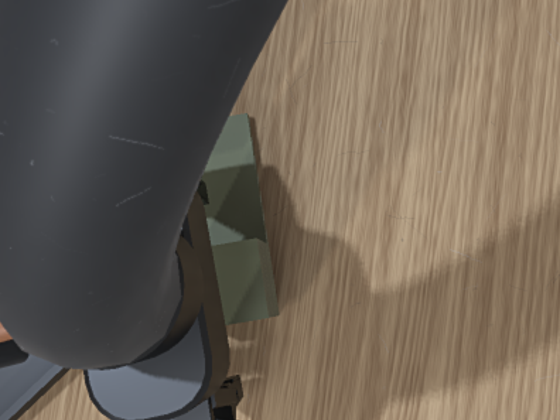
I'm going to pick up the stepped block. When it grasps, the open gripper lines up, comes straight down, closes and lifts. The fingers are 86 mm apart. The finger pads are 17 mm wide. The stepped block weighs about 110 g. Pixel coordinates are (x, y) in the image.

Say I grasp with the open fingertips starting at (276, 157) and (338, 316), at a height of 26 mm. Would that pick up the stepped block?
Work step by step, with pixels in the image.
Way in: clear.
Between the pads: nothing. They close 13 mm to the side of it.
Answer: No.
